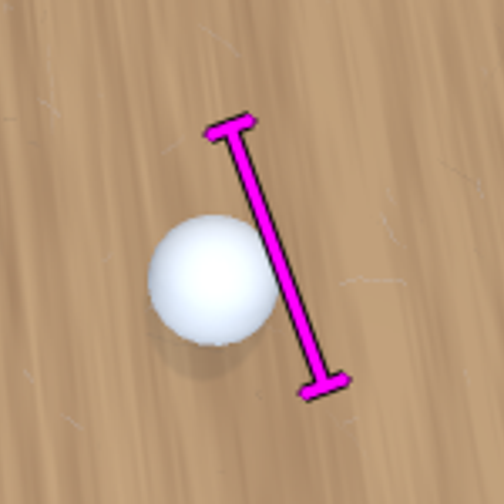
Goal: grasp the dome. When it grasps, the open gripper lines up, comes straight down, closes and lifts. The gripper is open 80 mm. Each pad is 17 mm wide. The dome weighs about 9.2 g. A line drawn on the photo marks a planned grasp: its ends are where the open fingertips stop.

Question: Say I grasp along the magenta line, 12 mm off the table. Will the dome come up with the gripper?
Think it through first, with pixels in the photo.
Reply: Open fingertips: (230, 127) and (324, 386)
Way in: clear.
The fingers overlap it by 5 mm from their tips.
They meet a corner or a slope.
That's too steep for friction to hold.
Answer: No
